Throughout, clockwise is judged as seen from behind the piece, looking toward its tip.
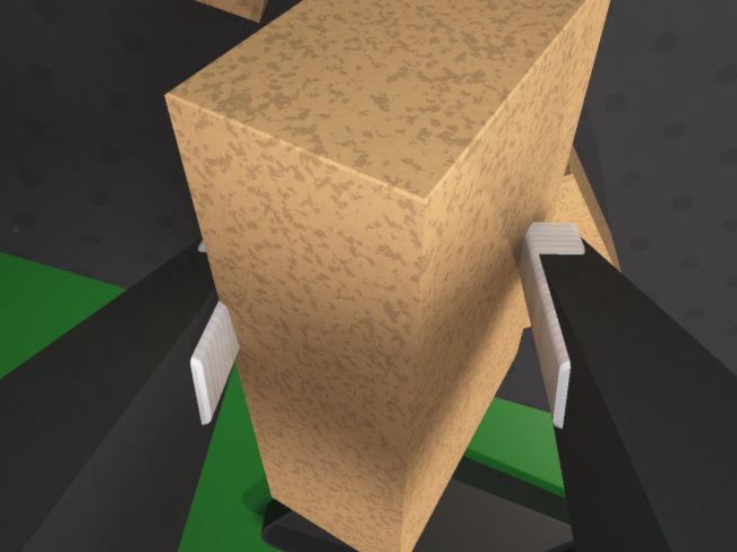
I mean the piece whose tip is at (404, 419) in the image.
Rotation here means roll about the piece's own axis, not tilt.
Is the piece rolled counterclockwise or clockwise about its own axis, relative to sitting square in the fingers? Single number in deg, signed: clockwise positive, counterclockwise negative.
28

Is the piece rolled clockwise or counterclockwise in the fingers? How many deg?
Clockwise, 28°

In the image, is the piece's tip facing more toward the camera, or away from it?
Away
